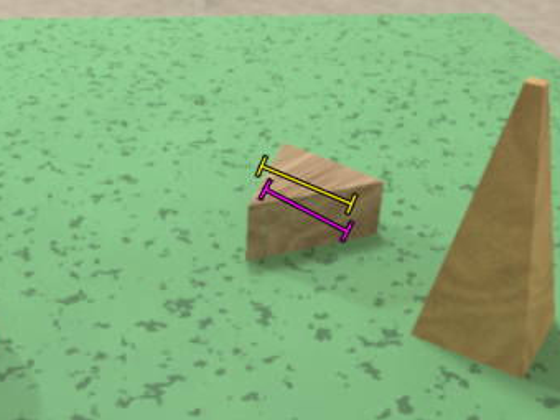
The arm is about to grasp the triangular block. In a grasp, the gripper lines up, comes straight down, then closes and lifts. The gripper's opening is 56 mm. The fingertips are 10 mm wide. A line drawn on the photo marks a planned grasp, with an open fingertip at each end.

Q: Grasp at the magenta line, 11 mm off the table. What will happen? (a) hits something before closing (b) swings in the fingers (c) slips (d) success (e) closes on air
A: d
